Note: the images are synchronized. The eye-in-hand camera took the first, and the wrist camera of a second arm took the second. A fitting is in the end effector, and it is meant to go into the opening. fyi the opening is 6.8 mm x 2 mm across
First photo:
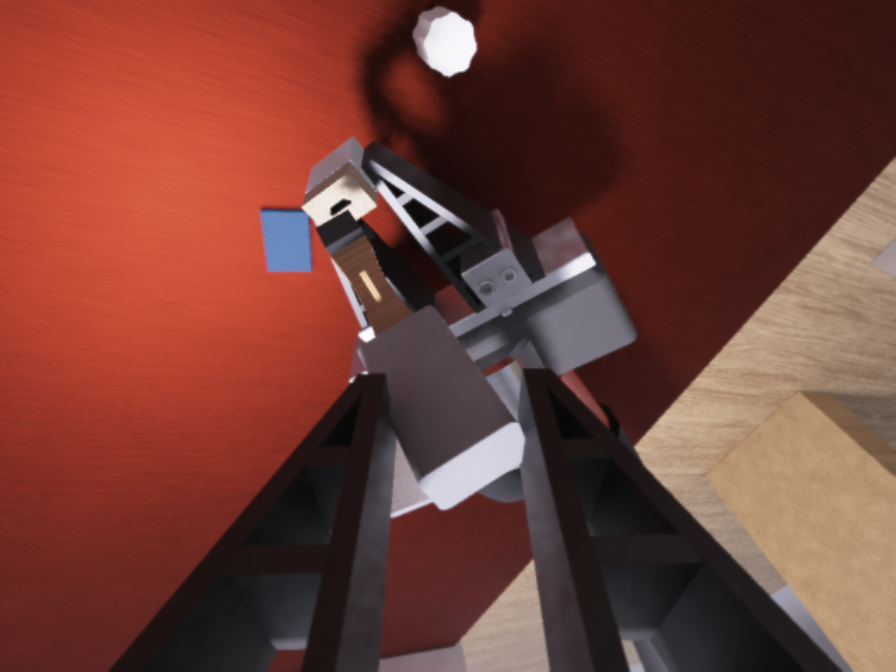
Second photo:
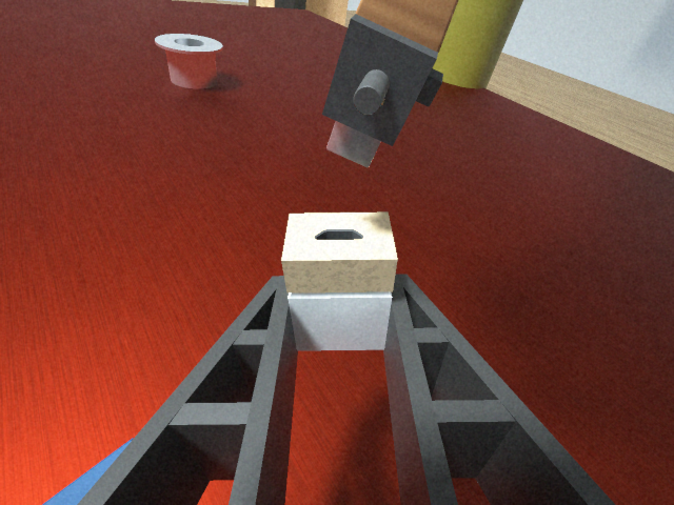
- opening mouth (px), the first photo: [339, 206]
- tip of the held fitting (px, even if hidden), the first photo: [333, 220]
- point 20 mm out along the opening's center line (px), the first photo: [332, 250]
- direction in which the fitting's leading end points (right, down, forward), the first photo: [-0.42, -0.60, 0.68]
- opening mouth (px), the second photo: [339, 234]
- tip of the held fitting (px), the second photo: [348, 156]
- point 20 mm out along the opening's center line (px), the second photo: [337, 93]
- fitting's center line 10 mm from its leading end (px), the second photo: [378, 82]
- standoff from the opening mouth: 11.4 mm
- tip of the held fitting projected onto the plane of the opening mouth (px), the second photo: [347, 224]
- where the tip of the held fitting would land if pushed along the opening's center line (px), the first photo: [337, 197]
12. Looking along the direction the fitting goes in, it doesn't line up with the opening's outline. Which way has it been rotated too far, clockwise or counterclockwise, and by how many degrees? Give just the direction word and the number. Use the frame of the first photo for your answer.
clockwise 14.8
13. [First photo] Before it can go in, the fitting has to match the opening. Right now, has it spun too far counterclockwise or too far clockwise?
clockwise
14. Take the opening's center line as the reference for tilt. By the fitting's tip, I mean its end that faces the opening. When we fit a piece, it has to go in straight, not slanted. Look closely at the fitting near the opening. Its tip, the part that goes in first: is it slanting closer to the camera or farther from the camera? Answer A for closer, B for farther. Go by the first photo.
B
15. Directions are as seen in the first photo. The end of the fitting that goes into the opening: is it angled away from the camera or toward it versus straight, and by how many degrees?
Away from the camera, 9.8°
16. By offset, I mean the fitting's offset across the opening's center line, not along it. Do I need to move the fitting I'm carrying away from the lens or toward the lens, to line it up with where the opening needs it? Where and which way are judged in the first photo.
I need to move it away from the lens.
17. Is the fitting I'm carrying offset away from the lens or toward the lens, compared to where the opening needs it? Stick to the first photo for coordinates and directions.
It's offset toward the lens.
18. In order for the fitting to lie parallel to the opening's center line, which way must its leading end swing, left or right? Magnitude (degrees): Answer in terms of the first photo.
17.6 degrees right
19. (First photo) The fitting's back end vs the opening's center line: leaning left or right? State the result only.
right
